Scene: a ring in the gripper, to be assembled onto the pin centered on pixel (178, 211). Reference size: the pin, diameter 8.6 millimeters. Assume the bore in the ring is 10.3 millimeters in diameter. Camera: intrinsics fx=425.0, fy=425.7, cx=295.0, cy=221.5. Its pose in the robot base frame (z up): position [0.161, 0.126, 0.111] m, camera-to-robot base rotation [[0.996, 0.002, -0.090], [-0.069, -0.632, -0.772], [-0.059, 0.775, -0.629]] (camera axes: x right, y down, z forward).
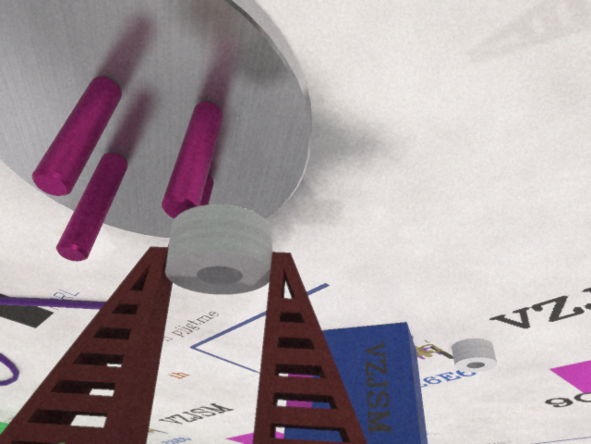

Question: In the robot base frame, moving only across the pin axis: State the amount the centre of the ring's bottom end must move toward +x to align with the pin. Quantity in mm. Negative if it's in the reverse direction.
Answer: -10.0

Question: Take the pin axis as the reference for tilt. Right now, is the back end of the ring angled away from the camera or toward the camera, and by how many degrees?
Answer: Away from the camera, 6 degrees

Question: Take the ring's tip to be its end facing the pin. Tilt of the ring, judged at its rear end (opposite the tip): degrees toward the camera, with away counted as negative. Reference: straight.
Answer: -6°

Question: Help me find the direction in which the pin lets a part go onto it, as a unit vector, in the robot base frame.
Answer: [0.00, 0.00, -1.00]

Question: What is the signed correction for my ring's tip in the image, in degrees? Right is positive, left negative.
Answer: 8°

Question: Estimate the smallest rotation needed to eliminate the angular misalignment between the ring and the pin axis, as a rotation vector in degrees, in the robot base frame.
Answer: [-9, -5, 0]
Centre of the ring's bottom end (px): (222, 230)
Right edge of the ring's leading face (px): (270, 236)
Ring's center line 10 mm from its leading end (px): (220, 269)
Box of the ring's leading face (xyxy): [172, 203, 272, 252]
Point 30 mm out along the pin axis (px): (142, 329)
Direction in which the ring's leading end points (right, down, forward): [-0.03, -0.86, 0.51]
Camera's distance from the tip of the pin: 10.4 cm
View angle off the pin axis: 52°
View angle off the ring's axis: 61°
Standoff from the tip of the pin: 2.2 mm
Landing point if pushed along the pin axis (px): (224, 223)
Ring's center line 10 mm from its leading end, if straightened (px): (215, 265)
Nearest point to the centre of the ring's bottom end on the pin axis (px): (176, 218)
